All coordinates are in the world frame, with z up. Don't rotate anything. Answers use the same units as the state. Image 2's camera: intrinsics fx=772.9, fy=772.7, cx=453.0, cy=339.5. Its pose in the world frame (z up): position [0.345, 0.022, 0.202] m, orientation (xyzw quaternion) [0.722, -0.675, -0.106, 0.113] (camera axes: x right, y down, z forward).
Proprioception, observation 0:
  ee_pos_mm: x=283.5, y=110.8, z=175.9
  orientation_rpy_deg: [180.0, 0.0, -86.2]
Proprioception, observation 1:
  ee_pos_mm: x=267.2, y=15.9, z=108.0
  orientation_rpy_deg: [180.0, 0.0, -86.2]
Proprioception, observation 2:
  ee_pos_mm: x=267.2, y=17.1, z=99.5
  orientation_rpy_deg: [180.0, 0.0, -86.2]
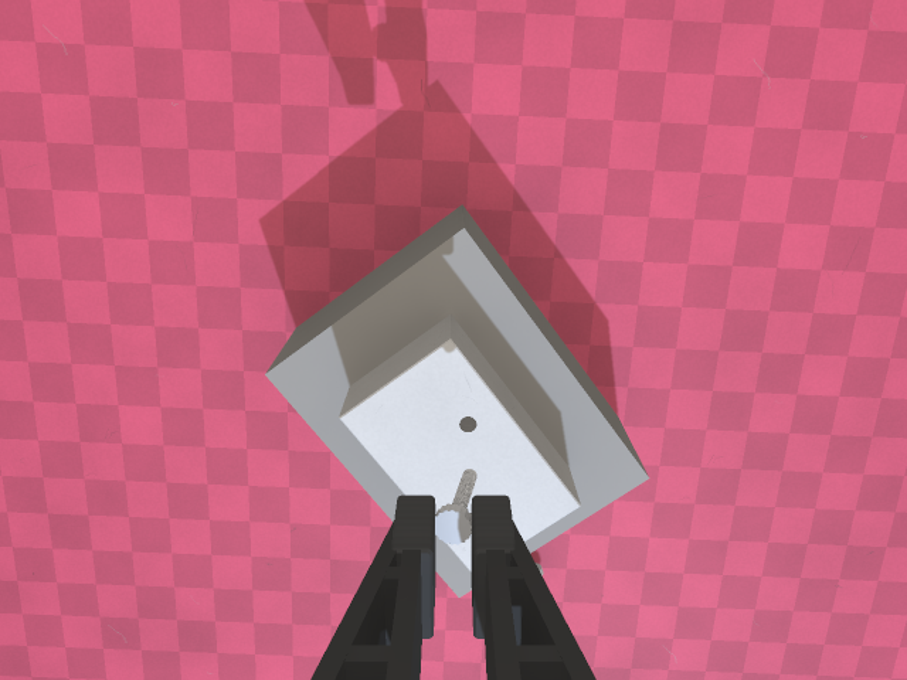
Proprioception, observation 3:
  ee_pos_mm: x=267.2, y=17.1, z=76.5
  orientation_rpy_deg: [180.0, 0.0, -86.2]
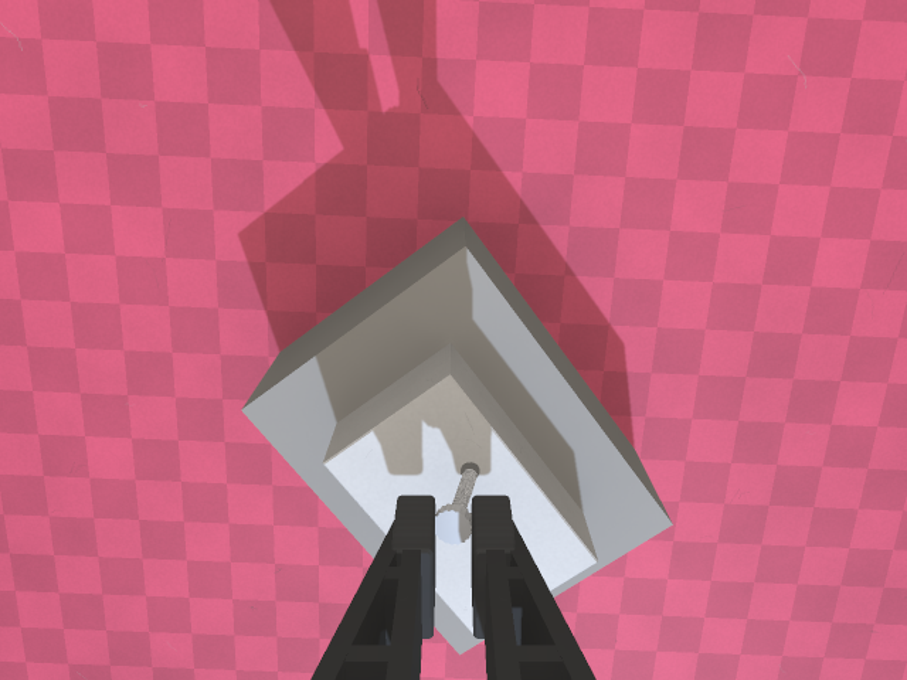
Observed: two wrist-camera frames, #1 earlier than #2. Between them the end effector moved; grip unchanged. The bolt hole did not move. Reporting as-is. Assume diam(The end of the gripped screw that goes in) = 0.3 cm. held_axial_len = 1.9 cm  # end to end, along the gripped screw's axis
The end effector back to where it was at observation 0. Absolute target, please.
x=283.5, y=110.8, z=175.9
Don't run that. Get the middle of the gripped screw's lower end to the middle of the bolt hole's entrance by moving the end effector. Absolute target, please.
x=267.8, y=17.2, z=76.1
